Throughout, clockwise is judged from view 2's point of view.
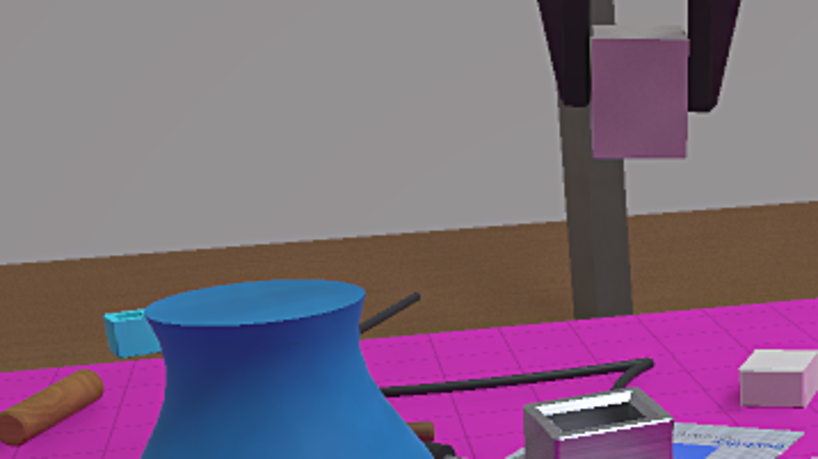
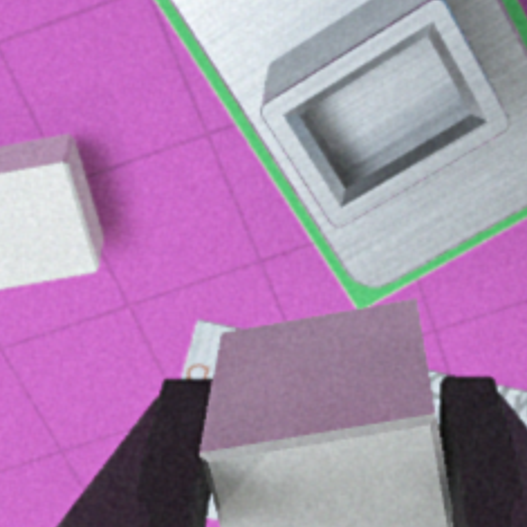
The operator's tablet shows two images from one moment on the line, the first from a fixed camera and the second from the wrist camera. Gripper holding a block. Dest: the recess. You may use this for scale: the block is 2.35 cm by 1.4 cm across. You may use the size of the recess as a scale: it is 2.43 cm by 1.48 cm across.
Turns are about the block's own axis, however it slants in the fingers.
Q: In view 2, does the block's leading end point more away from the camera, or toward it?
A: away
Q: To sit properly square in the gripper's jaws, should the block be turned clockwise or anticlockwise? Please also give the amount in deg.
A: clockwise, 10°
